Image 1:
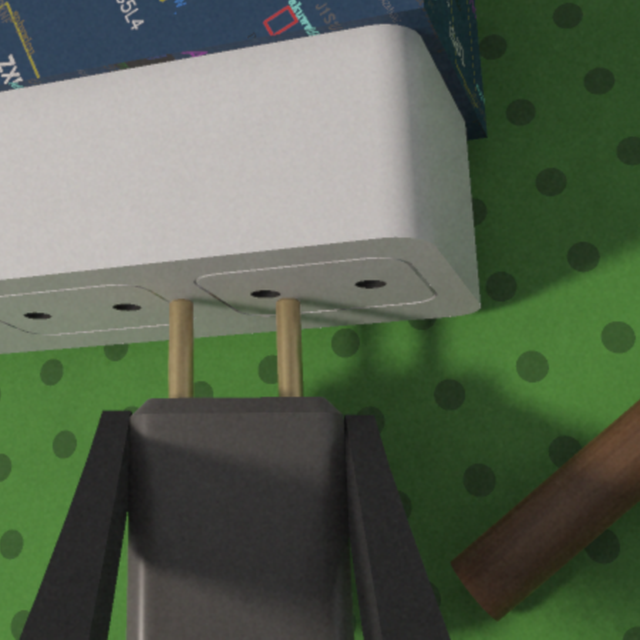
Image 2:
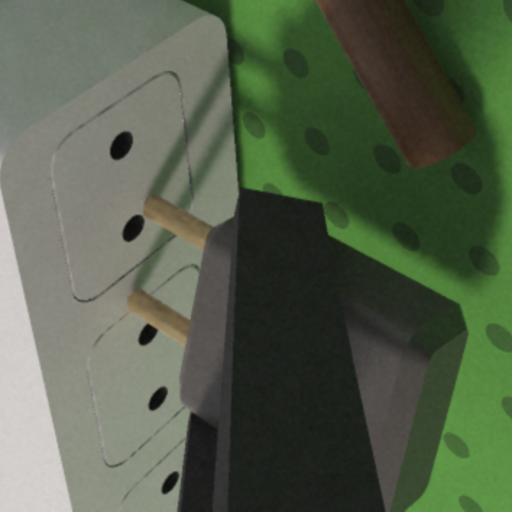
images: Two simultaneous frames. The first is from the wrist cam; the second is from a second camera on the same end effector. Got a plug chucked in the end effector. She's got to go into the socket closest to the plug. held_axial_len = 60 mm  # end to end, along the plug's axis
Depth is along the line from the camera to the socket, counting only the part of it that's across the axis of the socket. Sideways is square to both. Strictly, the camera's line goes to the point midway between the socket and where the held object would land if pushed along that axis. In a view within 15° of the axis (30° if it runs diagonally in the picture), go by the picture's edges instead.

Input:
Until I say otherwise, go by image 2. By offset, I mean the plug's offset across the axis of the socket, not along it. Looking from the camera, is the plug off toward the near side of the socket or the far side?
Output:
Far side
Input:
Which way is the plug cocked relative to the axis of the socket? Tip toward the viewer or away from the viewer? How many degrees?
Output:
1° toward
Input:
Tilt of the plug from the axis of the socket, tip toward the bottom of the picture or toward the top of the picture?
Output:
down
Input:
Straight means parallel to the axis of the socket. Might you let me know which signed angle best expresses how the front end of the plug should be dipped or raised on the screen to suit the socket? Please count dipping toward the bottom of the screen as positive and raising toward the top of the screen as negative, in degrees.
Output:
-2°
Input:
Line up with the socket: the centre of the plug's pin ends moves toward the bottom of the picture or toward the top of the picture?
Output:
up
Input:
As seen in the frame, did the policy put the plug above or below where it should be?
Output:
Below
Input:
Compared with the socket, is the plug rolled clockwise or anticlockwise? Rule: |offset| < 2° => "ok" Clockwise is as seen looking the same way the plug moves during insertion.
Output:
clockwise
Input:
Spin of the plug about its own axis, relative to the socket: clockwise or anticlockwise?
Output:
clockwise
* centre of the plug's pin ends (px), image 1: (234, 300)
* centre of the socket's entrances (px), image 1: (317, 289)
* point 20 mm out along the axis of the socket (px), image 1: (320, 406)
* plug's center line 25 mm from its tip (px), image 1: (236, 445)
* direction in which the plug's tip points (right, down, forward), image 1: [0.00, -0.93, 0.36]
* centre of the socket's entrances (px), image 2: (127, 187)
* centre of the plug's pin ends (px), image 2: (141, 251)
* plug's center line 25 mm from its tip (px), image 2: (248, 317)
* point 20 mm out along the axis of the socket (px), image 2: (211, 240)
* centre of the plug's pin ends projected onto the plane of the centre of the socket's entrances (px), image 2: (139, 250)
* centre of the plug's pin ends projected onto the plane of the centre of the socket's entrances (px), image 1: (234, 298)
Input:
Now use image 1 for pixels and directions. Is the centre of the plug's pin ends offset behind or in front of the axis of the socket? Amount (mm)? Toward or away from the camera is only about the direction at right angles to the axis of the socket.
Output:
5.8 mm behind
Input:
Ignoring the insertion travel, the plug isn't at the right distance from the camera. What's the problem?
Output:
It's too far from the camera.
